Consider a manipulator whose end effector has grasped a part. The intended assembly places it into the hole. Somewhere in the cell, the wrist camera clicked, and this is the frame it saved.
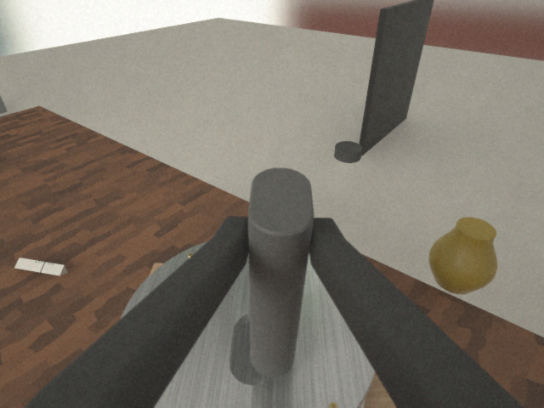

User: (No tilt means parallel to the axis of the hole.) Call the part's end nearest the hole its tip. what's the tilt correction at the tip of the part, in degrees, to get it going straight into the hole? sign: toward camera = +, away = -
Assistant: +3°
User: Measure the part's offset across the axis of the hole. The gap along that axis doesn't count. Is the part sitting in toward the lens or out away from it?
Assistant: in
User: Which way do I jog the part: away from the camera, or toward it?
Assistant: away
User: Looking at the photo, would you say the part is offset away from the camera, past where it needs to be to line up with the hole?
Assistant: No
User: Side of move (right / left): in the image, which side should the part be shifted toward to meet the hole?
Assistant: Left
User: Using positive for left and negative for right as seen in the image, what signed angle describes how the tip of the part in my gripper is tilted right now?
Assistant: 2°
